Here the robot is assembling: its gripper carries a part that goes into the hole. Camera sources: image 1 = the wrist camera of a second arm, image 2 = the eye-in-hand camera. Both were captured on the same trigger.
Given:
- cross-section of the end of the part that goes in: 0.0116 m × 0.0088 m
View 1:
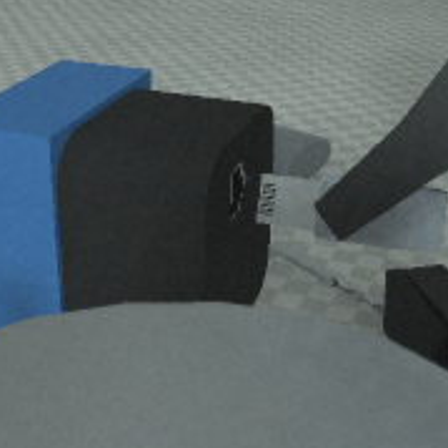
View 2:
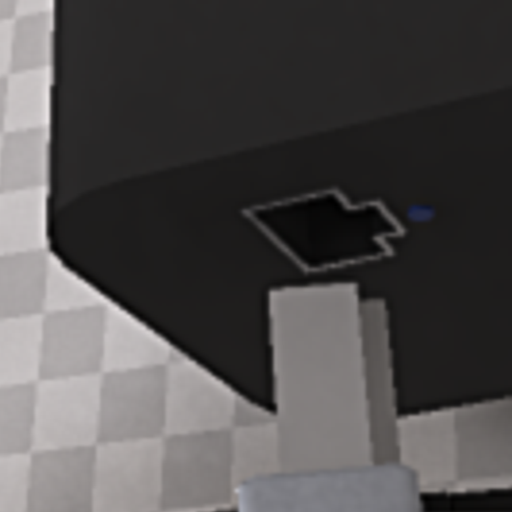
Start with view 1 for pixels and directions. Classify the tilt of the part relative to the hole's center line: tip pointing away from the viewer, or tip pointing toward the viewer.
toward
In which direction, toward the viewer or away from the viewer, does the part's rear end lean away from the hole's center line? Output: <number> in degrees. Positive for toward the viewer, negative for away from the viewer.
-1.9
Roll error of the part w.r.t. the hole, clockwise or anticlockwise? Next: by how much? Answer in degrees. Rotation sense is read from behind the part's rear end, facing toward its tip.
clockwise, 21.0 deg
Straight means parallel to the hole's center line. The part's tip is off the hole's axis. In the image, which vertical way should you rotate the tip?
Up
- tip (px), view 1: x=261, y=197
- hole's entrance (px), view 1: x=235, y=191
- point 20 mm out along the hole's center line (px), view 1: x=313, y=204
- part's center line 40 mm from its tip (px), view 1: x=423, y=219
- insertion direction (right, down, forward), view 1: [-0.91, -0.14, 0.38]
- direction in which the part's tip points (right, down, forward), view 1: [-0.93, -0.12, 0.35]
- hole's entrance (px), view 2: x=320, y=232
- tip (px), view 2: x=314, y=316
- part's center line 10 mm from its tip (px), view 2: x=324, y=436
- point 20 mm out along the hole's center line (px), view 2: x=331, y=473
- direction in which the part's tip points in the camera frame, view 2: [-0.09, -0.88, 0.46]
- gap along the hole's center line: 7 mm
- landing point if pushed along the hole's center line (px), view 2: x=311, y=234
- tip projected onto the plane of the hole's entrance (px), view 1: x=234, y=193
